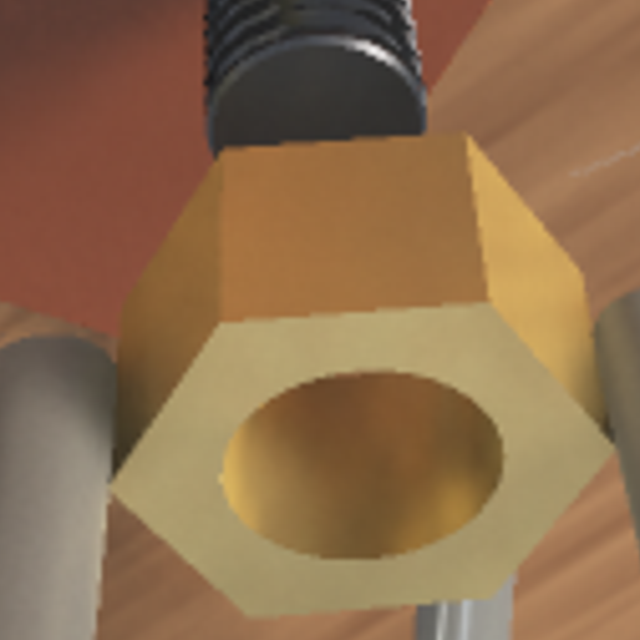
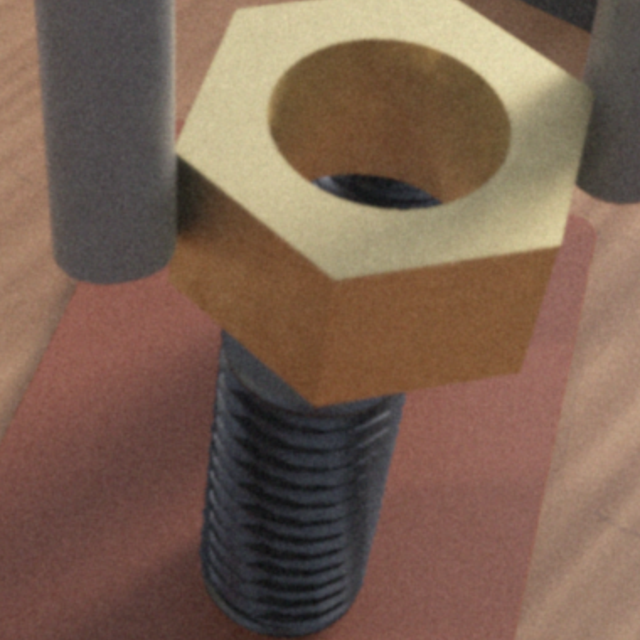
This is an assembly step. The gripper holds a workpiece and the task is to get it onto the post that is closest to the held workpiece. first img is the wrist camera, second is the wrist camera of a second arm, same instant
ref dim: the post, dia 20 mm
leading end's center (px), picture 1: (352, 286)
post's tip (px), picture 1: (317, 128)
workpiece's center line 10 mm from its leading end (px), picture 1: (358, 389)
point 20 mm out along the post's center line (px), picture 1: (331, 301)
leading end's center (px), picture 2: (365, 254)
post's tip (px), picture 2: (318, 336)
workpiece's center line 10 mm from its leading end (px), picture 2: (378, 178)
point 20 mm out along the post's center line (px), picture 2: (341, 192)
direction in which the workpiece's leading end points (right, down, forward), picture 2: [-0.03, 0.62, 0.78]
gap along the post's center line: 15 mm
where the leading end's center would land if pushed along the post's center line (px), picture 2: (345, 360)
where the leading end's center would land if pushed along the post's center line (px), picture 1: (340, 157)

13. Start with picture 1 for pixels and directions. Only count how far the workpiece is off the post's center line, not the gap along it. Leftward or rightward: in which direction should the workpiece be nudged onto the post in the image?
Leftward

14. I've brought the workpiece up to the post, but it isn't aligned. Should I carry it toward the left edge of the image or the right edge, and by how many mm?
The left edge, 2 mm

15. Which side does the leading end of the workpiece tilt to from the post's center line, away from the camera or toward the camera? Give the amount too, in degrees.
2° toward

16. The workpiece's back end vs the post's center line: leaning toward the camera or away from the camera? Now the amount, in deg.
2° away

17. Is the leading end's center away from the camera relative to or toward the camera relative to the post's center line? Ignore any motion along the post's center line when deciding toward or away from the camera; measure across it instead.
away

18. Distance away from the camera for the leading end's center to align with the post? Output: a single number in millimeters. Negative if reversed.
-4

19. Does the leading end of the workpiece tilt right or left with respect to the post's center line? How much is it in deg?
1° right

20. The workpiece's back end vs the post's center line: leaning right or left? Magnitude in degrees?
1° left

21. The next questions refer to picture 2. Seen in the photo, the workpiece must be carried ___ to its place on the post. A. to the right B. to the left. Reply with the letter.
B
